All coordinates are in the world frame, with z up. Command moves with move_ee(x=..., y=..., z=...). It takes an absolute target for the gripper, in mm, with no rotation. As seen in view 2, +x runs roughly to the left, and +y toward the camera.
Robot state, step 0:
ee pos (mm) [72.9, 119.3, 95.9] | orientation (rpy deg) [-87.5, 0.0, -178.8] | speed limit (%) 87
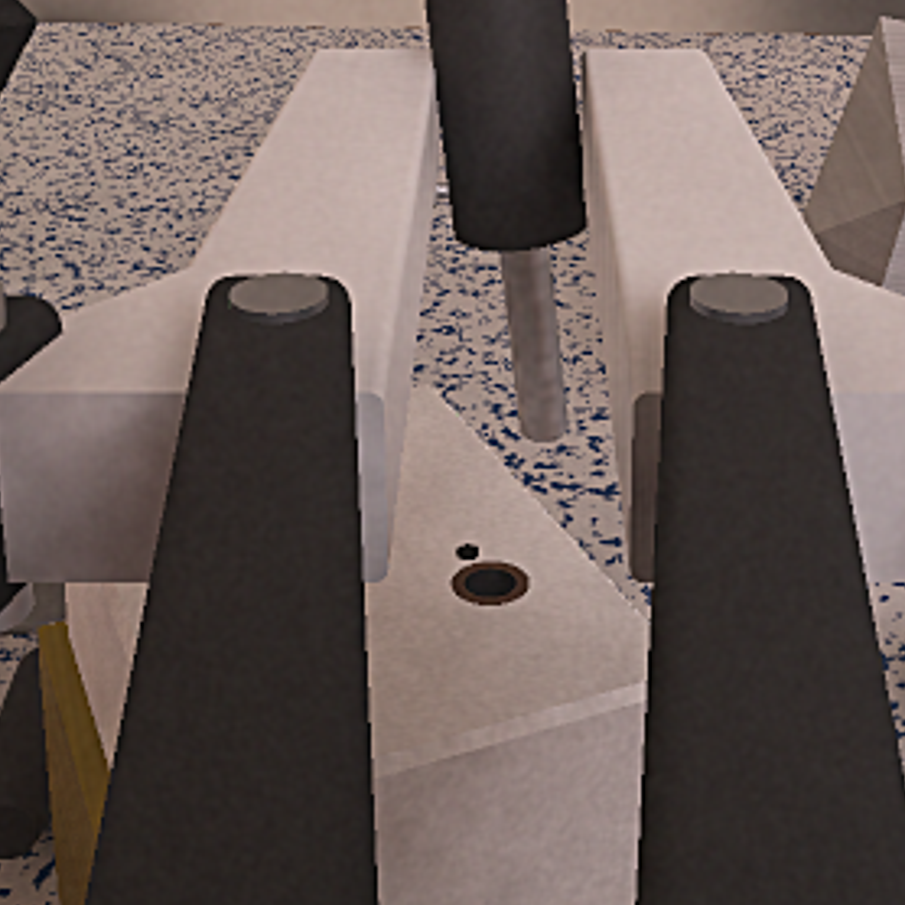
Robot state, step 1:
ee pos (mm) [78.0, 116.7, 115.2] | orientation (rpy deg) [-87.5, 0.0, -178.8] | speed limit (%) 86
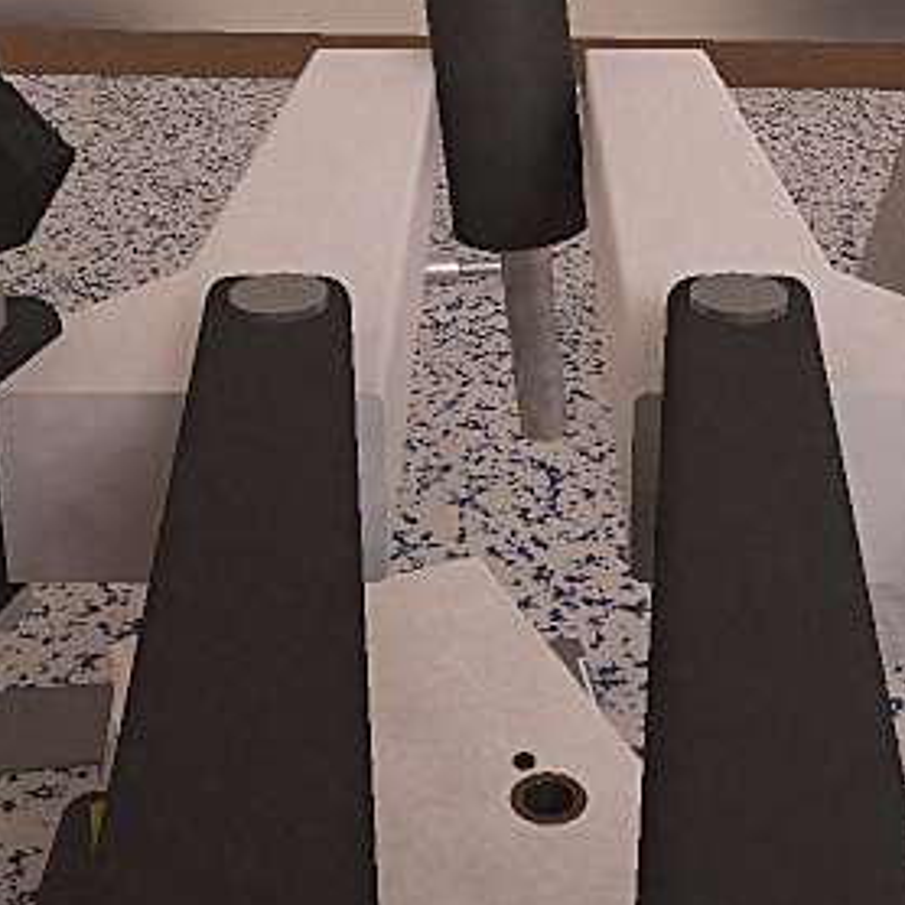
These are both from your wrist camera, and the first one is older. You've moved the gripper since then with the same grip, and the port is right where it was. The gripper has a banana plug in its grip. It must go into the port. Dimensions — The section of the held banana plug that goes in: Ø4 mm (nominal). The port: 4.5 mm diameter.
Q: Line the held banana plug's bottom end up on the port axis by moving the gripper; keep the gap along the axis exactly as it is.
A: move_ee(x=77.5, y=115.4, z=115.2)
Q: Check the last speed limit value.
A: 86%
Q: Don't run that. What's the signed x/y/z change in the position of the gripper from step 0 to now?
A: [5.1, -2.6, 19.3]
